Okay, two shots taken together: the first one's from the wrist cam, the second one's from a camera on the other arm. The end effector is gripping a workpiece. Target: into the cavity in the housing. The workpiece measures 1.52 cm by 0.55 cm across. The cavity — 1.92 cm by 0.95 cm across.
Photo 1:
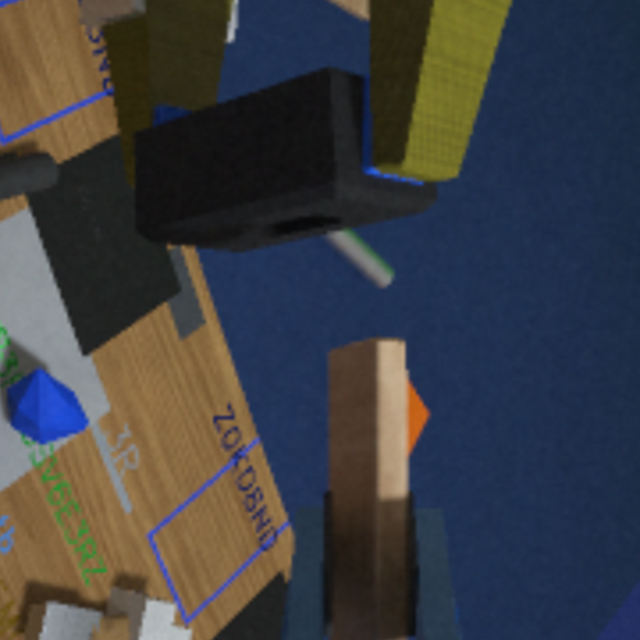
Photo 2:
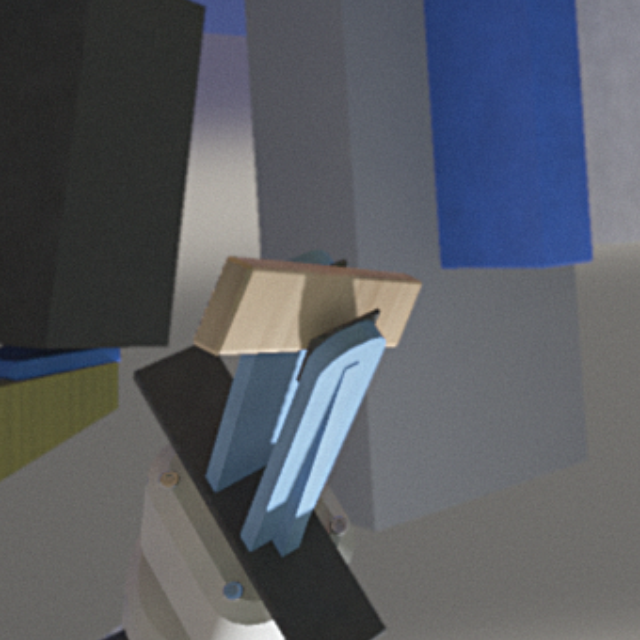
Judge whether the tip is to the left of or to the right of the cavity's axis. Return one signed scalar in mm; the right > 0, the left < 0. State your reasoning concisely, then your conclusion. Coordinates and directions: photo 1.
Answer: Tip at (366, 344), cavity at (289, 227)
Gap along the axis ≈ 21.2 mm
Pushed straight in, it lands at (356, 209)
Its miss has a component of 68.4 px to the right
Scale that way ≈ 6.19 px/mm
Offset = 68.4 / 6.19 = 11.1 mm
=> 11.1
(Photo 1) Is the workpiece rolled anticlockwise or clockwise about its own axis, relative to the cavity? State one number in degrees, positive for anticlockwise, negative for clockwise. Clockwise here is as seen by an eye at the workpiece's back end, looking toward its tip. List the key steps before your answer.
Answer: Across its tip, its midline runs from (354, 342) to (378, 345)
Matched to the cavity, that would run from (357, 342) to (375, 345)
So it's rolled about 20° anticlockwise
=> 20
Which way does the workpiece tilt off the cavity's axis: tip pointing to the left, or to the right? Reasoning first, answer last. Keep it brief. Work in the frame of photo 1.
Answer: Tip at (366, 344)
30 mm back along its center line: (366, 539)
If it were straight, that would be at (382, 538)
The difference has a component of 16.5 px to the left
At about 6.66 px/mm, that's 16.5 / 6.66 = 2.5 mm
Its back end leans asin(2.5 / 30) = 5° that way, so its tip points to the right
=> Right
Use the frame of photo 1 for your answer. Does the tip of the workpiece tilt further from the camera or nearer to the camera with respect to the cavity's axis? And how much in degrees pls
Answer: Further, 5°
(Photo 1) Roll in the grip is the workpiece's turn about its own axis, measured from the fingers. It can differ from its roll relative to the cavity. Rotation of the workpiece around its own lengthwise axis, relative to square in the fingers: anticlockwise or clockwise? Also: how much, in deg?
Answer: Clockwise, 29°
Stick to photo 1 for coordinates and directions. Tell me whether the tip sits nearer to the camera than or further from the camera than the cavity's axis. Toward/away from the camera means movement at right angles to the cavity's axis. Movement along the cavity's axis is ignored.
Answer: Nearer
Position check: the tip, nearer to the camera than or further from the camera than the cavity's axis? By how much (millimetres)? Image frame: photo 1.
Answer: Nearer, 11.8 mm
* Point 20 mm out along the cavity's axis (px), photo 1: (296, 346)
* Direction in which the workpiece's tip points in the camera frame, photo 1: [-0.01, -0.93, 0.36]
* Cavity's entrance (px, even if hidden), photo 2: (129, 185)
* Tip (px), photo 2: (220, 304)
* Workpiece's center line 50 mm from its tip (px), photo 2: (377, 308)
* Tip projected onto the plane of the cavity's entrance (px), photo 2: (107, 299)
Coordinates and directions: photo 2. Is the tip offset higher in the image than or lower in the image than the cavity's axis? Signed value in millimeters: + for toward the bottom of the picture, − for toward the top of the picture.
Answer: 16.1
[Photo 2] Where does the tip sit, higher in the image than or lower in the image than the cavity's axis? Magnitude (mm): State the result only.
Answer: Lower, 16.1 mm
